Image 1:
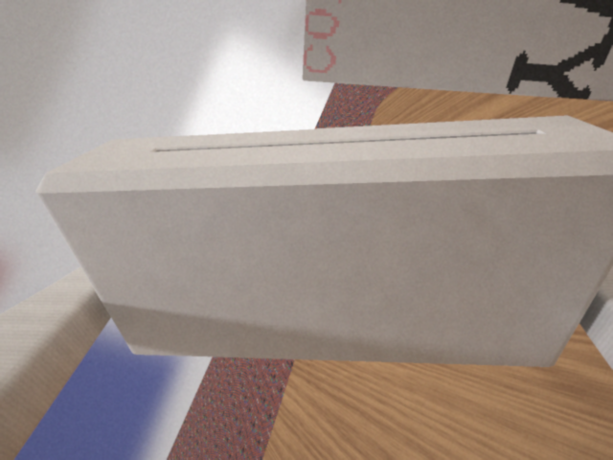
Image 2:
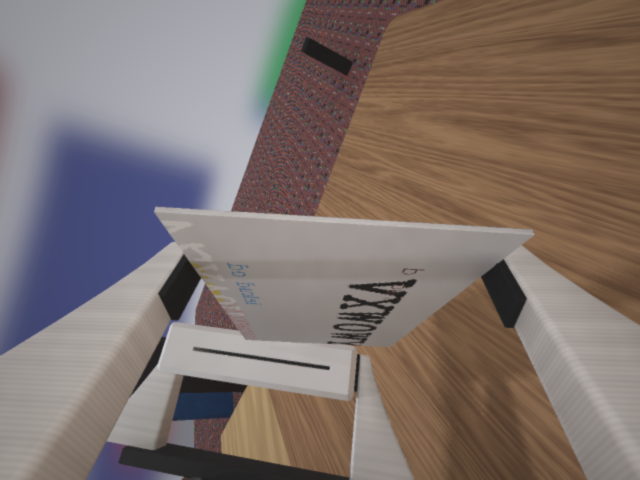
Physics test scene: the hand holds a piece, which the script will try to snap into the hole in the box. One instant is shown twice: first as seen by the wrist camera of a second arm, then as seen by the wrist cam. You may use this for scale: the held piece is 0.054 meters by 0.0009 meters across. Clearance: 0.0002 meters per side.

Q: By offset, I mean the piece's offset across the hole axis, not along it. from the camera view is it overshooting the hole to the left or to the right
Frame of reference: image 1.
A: to the right
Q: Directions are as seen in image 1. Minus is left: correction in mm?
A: -19.9 mm
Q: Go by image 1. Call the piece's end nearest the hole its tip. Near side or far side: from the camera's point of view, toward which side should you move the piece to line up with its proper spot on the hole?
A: Near side
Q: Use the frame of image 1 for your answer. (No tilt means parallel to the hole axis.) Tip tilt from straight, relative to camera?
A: 7° toward the camera.
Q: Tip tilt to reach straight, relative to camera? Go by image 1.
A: 7° away from the camera.
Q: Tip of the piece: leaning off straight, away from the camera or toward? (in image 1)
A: Toward
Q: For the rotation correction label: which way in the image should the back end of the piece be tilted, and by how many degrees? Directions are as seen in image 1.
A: Left, 6°
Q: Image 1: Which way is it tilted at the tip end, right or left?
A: left
